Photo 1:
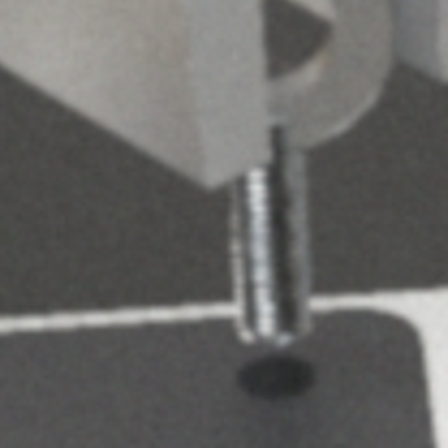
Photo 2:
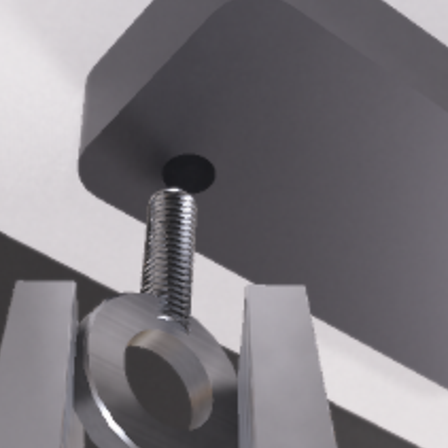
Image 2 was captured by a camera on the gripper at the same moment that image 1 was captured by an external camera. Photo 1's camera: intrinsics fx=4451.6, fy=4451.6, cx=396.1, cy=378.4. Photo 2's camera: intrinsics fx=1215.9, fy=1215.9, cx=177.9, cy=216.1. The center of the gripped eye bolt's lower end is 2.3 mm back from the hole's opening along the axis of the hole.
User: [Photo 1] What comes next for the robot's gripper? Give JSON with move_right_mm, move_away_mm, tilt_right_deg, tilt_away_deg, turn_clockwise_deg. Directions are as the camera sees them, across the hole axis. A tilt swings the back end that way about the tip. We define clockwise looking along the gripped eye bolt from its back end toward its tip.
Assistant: {"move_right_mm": -0.1, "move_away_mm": -2.5, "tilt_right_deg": -1, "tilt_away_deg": -3, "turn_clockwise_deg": 0}
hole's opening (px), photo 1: (276, 377)
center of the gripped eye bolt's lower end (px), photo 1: (274, 328)
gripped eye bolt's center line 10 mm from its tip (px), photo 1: (268, 196)
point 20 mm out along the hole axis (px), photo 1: (260, 119)
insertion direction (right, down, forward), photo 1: [0.04, 0.84, 0.55]
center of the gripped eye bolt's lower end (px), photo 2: (172, 203)
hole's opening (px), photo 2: (188, 174)
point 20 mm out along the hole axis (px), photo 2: (189, 323)
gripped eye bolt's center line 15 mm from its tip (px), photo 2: (164, 318)
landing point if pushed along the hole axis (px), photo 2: (172, 188)
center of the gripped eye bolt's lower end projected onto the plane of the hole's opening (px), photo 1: (276, 356)

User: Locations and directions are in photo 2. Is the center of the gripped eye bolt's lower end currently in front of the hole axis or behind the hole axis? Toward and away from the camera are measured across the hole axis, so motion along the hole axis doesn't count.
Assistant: behind

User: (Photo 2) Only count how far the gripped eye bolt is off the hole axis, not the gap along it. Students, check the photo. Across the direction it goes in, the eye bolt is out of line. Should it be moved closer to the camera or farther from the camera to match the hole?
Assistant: Closer
